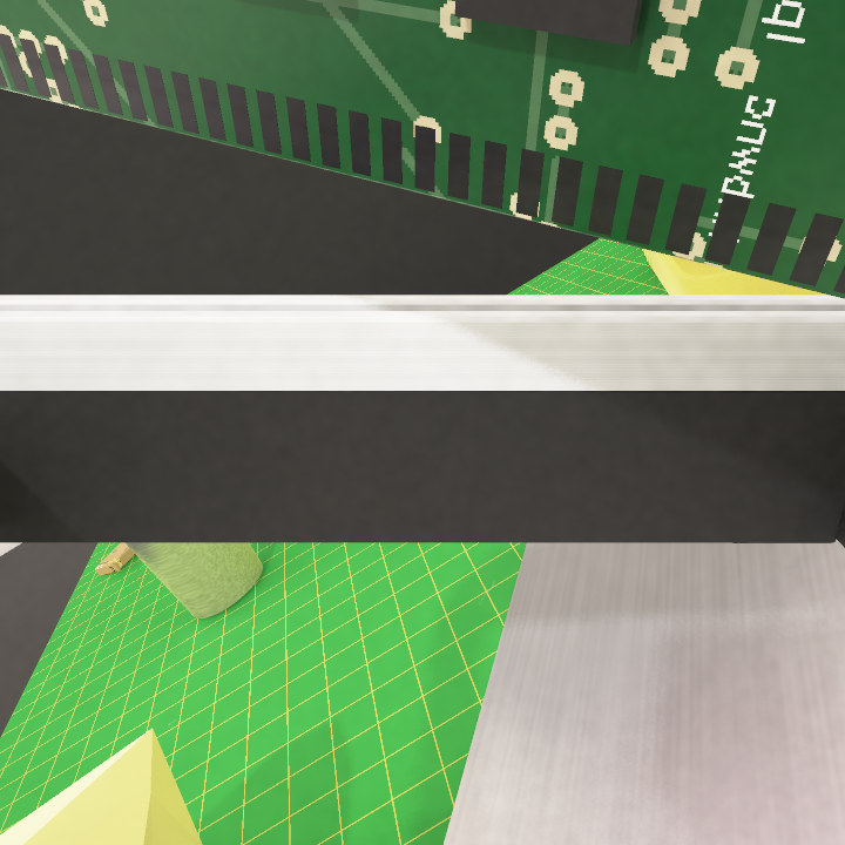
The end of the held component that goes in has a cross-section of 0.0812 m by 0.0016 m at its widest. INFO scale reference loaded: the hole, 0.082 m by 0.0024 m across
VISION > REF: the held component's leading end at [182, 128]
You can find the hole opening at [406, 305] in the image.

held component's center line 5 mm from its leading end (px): [164, 46]
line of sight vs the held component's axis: 66°
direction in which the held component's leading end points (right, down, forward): [0.00, 0.70, 0.71]
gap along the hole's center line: 17 mm
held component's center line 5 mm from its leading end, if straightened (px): [171, 41]
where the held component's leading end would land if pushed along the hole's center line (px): [214, 375]

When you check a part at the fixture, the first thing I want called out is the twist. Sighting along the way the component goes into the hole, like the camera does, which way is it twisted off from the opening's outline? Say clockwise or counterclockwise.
clockwise

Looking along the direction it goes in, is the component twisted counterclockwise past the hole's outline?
No.

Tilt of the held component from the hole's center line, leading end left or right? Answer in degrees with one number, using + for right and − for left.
2

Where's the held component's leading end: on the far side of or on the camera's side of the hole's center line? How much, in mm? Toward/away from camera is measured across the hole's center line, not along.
camera's side, 14 mm

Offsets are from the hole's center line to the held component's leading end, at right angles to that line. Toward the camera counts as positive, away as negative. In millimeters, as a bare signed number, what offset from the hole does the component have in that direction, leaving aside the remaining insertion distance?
14

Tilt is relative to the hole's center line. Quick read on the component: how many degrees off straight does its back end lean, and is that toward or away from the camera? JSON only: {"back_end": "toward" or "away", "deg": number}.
{"back_end": "toward", "deg": 18}
